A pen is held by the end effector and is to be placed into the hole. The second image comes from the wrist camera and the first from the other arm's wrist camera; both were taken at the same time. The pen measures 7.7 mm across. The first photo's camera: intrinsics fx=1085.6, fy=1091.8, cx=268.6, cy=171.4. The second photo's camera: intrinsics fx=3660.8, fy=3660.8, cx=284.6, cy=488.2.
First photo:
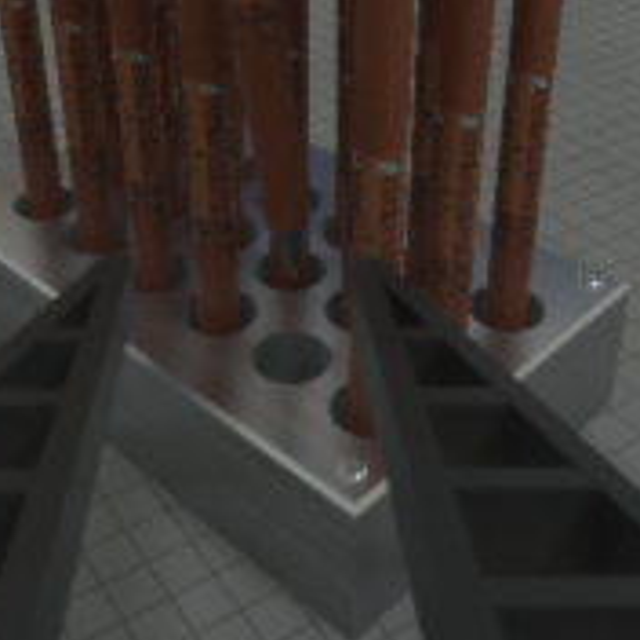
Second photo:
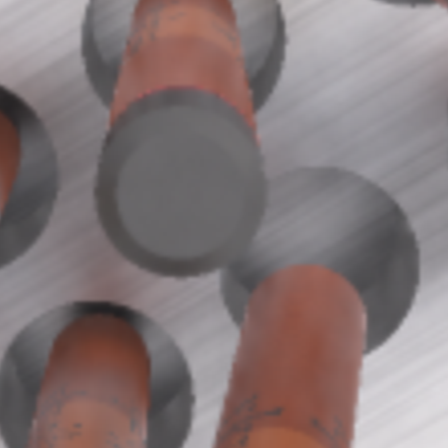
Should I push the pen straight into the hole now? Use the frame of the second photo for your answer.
No. Swing the pen's tail end 4° right and 6° up in the image, pivoting on its leading end. Then guide it straight in.
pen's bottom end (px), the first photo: (295, 279)
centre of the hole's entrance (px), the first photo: (291, 356)
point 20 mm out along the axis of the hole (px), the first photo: (289, 260)
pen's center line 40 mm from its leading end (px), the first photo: (262, 53)
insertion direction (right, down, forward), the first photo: [0.02, 0.87, 0.50]
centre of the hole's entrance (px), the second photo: (318, 267)
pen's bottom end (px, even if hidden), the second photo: (312, 281)
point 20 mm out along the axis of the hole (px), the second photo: (329, 308)
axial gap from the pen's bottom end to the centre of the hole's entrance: 15 mm
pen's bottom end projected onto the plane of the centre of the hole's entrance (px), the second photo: (305, 251)
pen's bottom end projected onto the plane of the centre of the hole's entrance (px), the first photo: (296, 352)
